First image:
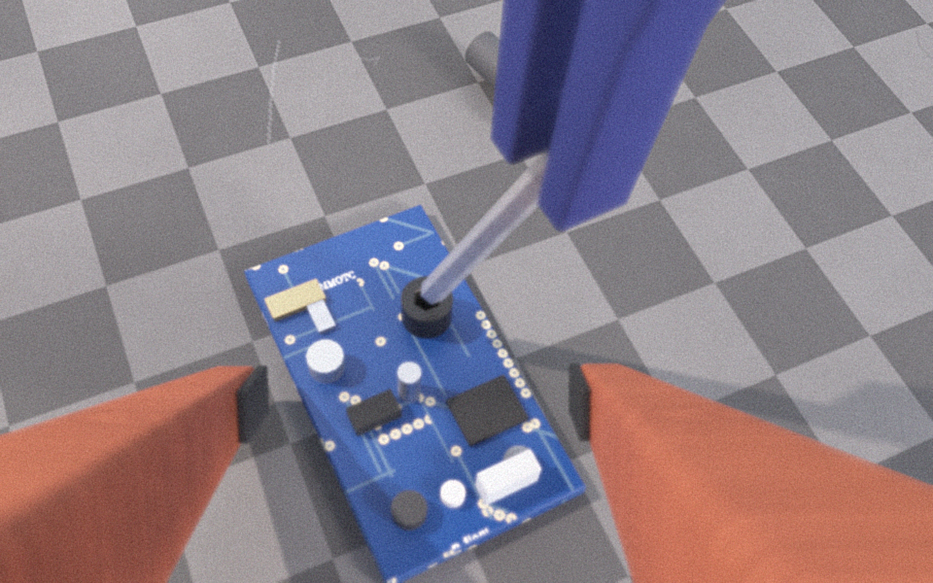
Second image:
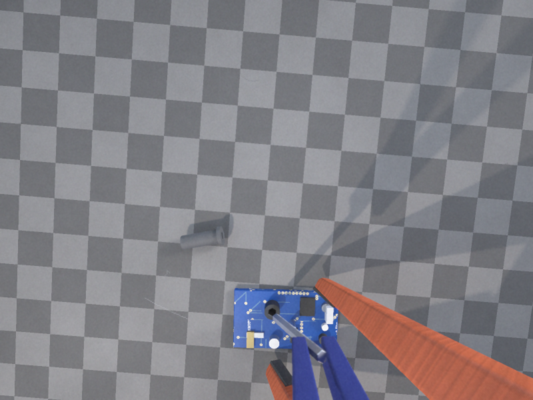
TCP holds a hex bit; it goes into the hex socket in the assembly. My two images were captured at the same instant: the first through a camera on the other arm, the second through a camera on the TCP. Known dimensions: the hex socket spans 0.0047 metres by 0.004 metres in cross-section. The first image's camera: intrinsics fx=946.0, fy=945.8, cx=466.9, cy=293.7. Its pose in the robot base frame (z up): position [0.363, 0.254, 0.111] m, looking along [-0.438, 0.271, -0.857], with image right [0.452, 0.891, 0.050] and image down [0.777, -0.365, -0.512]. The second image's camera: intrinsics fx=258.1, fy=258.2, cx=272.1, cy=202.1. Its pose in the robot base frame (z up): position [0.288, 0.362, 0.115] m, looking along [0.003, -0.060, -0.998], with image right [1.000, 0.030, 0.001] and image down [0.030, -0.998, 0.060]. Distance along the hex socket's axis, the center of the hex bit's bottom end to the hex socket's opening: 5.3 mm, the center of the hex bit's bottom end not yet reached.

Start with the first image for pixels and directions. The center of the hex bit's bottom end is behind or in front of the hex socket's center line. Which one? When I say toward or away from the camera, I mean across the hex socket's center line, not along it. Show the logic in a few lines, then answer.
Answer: The first image: tip at [431, 292], hex socket at [427, 298]
The second image: tip at [276, 317], hex socket at [272, 312]
Let g be the gap along the axis, d the offset away from the first image's camera, and s the offset to the right in the first image
s ≈ 0.7 mm
In the first image it looks 1.0 mm out along the axis: 0.51 g + 0.86 d = 1.0
In the second image it looks 2.6 mm out along the axis: 0.45 g - 0.43 d - 0.78 s = 2.6
Solving: g = 5.2 mm, d = -1.9 mm
=> in front

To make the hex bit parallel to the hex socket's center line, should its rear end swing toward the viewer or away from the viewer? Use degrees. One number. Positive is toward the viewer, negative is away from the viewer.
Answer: -8

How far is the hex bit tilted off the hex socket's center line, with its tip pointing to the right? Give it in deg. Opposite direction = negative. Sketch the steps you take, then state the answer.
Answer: Tip at [431, 292]
30 mm back along its center line: [508, 213]
If it were straight, that would be at [435, 179]
The difference has a component of 73.6 px to the right
At about 7.29 px/mm, that's 73.6 / 7.29 = 10.1 mm
Its rear end leans asin(10.1 / 30) = 20° that way, so its tip points to the left
=> -20

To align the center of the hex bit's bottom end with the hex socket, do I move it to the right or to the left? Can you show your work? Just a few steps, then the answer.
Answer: Tip at [431, 292], hex socket at [427, 298]
Gap along the axis ≈ 5.3 mm
Pushed straight in, it lands at [431, 308]
Its miss has a component of 4.4 px to the right
Scale that way ≈ 5.91 px/mm
Offset = 4.4 / 5.91 = 0.7 mm
=> left

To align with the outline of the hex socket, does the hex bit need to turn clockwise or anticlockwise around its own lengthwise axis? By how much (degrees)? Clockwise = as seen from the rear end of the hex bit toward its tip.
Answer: 2° clockwise
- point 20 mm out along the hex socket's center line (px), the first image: [428, 231]
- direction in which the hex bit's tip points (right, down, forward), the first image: [-0.38, 0.36, 0.85]
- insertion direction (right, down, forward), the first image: [-0.05, 0.51, 0.86]
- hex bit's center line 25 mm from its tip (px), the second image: [291, 331]
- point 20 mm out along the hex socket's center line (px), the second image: [272, 332]
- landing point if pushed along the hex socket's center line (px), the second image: [275, 312]
